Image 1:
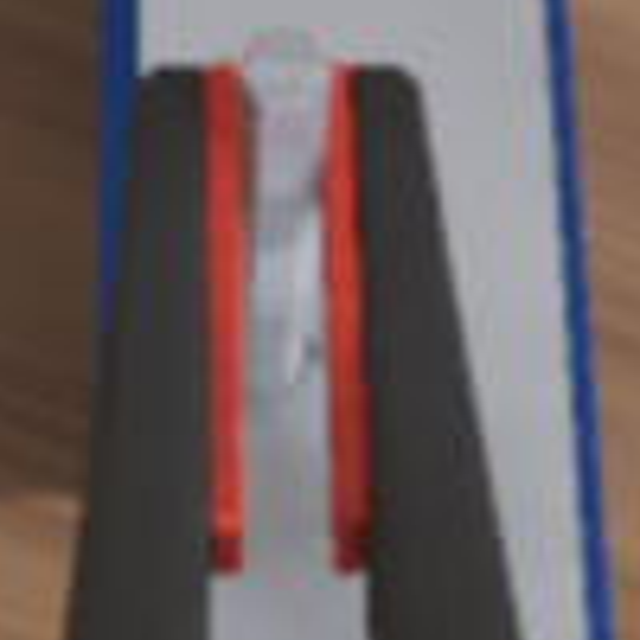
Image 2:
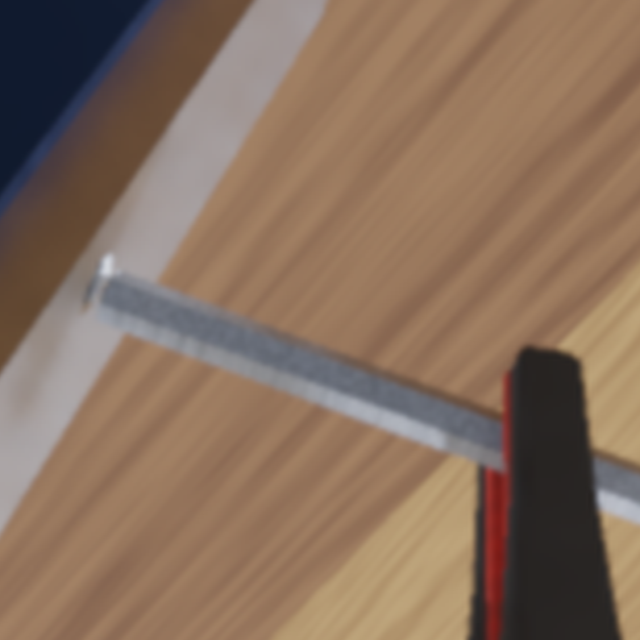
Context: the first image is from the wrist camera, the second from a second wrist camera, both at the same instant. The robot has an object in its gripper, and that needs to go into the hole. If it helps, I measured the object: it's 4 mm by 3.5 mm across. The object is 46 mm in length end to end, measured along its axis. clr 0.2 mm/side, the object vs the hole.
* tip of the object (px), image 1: [267, 364]
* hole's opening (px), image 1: [275, 352]
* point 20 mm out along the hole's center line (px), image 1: [295, 257]
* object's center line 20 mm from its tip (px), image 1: [273, 256]
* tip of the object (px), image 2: [106, 294]
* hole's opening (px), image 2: [97, 284]
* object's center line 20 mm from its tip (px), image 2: [363, 390]
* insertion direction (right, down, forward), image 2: [-0.92, -0.39, 0.03]
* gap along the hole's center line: 0.11 cm
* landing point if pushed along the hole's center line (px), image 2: [91, 288]
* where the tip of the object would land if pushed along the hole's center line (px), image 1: [266, 369]
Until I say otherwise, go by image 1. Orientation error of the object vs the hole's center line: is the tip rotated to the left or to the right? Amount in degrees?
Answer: 2° right
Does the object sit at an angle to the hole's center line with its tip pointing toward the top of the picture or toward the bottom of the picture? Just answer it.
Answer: down
